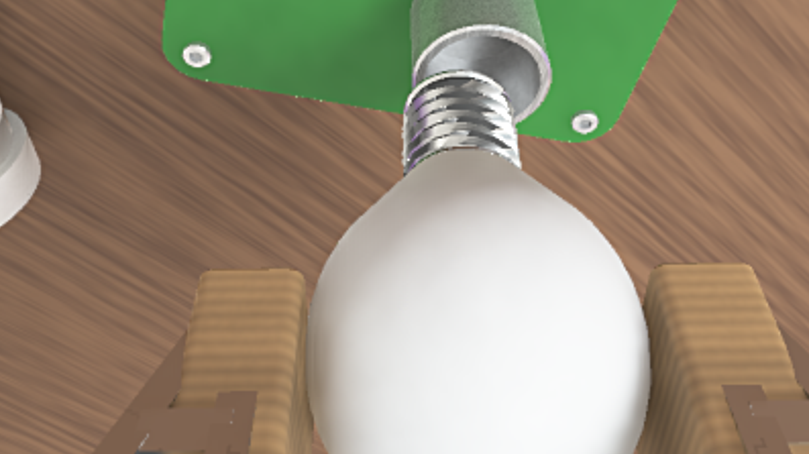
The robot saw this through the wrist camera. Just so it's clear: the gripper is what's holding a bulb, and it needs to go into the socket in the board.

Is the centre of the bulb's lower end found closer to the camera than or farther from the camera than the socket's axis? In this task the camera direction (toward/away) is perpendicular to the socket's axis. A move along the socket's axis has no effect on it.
farther

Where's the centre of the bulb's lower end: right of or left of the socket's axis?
left

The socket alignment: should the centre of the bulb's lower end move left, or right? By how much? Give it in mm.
right, 3 mm

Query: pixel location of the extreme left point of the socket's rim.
[423, 88]

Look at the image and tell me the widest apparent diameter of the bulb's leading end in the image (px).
106 px

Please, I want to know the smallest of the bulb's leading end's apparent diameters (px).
79 px

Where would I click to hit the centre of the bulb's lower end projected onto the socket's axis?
[484, 100]

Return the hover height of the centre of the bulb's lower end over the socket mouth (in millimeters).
3 mm

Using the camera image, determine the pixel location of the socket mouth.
[482, 82]

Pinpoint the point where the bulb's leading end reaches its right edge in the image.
[510, 103]

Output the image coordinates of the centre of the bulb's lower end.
[457, 108]

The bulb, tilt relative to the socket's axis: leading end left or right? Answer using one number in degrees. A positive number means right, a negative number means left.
+0.9

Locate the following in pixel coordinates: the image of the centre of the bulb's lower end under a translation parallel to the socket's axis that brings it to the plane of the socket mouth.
[456, 90]

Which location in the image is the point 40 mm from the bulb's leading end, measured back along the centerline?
[480, 428]
